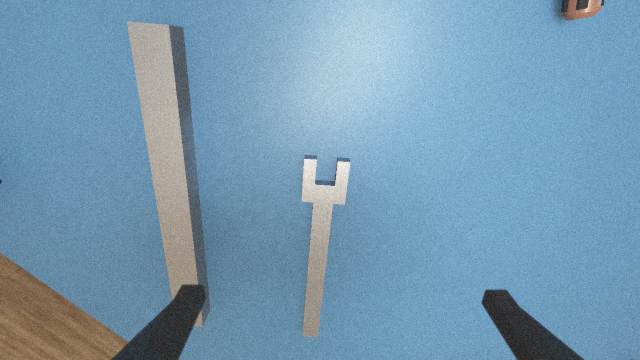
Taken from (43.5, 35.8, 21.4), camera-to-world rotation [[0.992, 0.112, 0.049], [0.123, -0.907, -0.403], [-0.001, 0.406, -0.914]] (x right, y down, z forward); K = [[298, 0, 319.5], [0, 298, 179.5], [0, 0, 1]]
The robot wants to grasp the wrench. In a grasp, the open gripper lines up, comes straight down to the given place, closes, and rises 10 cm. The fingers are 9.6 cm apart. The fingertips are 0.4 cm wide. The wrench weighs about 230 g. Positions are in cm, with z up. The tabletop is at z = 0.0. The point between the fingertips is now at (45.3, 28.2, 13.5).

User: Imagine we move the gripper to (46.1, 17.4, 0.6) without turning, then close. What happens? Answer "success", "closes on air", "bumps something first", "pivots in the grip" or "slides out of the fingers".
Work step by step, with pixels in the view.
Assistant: Open fingertips: (269, 275) and (377, 277)
Their height above the table: 0.6 cm
Way in: clear.
The fingers overlap it by 0.3 cm from their tips.
Width at the pads: 1.4 cm
Once gripped, the pads press on it head-on.
Weight: about 230 g
Center of mass: (318, 250), 2.7 cm horizontally from the middle of where it's gripped
The pads can hold that.
Answer: success

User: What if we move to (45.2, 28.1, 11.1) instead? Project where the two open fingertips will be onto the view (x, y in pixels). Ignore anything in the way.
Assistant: (225, 248) and (451, 252)

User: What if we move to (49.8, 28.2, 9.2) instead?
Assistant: (330, 233) and (527, 237)

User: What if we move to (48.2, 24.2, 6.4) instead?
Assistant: (295, 258) and (449, 260)
